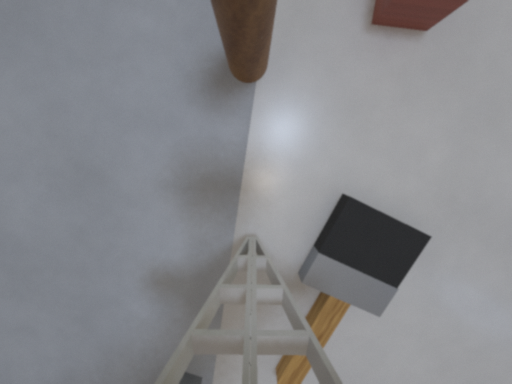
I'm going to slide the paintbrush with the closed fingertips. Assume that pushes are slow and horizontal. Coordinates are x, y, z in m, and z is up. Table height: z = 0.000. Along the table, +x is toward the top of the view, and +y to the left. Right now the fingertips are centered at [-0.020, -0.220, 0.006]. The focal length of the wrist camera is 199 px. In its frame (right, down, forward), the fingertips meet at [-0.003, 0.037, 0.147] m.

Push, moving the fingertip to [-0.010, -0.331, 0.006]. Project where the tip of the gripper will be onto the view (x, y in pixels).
[403, 228]

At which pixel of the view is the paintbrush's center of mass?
[343, 284]

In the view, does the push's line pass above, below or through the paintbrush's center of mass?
Above it

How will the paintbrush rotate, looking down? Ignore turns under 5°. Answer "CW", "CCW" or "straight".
CW

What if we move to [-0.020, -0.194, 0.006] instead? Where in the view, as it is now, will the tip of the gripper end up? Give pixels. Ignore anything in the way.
[217, 242]

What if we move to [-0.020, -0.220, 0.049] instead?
[251, 277]

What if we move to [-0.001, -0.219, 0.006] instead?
[250, 217]
